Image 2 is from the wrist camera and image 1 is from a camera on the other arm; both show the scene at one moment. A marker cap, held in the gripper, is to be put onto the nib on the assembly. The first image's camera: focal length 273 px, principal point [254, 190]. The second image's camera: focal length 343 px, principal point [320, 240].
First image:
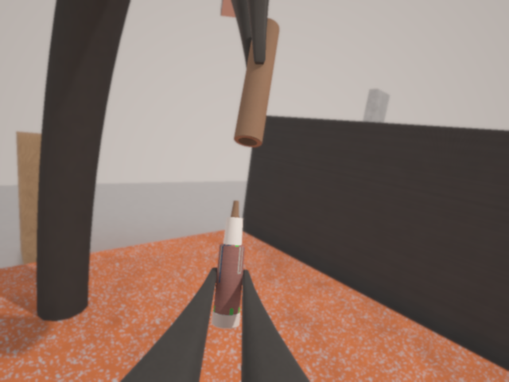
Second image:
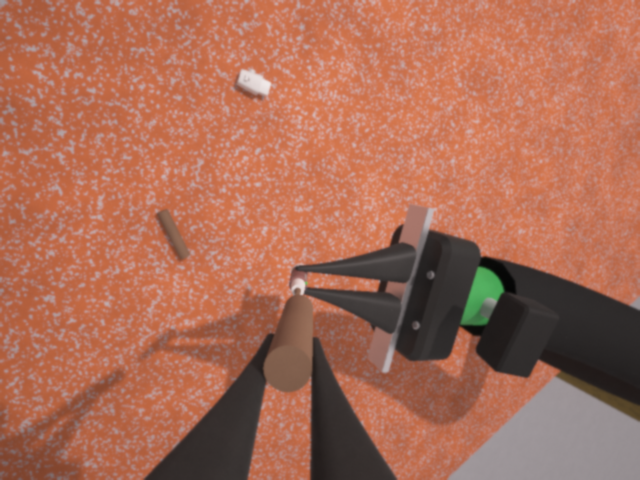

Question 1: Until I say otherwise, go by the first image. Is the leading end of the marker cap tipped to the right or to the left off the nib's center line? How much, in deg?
5° left
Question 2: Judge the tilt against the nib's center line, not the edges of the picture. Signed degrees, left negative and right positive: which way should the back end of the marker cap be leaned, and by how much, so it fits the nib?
-5°
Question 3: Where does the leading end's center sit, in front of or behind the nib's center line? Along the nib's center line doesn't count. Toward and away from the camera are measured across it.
In front
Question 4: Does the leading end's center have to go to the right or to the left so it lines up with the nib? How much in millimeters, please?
3 mm left
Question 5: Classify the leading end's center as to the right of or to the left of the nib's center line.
Right
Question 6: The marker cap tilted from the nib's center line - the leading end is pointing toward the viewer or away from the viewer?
Toward
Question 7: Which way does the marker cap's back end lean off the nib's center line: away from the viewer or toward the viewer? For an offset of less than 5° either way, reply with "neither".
neither
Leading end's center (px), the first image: [247, 141]
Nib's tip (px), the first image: [236, 200]
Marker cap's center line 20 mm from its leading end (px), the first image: [254, 99]
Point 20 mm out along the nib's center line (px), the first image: [240, 154]
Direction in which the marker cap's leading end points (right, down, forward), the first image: [-0.15, 0.97, -0.21]
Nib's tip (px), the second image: [297, 295]
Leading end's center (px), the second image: [298, 308]
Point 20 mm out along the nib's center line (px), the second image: [295, 309]
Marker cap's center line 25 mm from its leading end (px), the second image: [295, 327]
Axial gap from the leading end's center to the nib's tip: 25 mm
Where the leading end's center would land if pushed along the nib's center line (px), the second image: [300, 290]
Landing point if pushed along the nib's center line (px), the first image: [242, 201]
